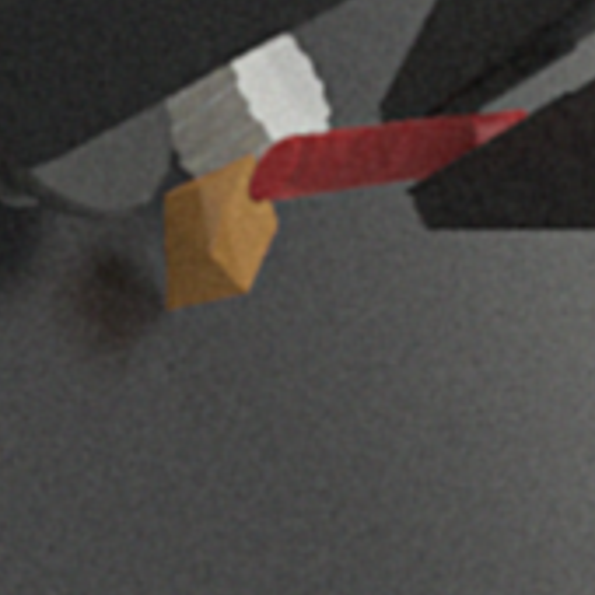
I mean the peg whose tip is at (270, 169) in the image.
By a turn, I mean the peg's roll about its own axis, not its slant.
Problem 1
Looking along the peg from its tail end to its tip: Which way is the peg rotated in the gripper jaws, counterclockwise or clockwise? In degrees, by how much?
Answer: Clockwise, 21.4°
